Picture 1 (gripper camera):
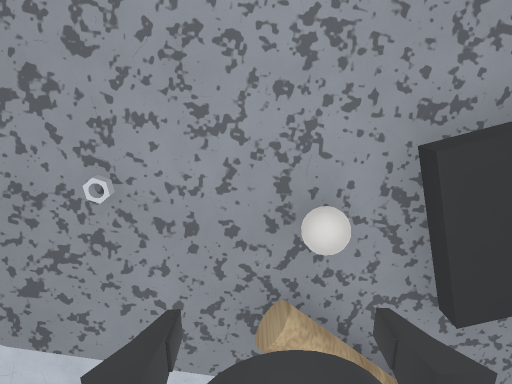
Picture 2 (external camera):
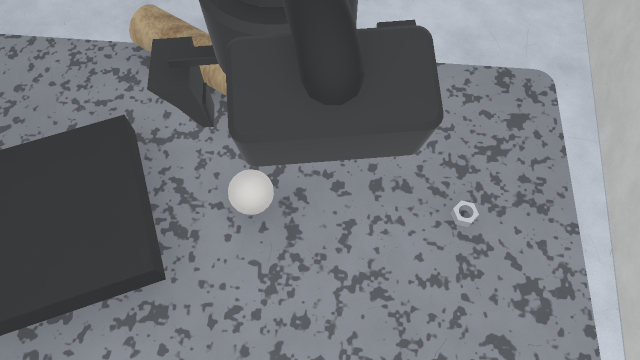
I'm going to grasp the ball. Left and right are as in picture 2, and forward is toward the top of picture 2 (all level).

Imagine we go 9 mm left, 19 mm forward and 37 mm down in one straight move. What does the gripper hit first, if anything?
Nothing
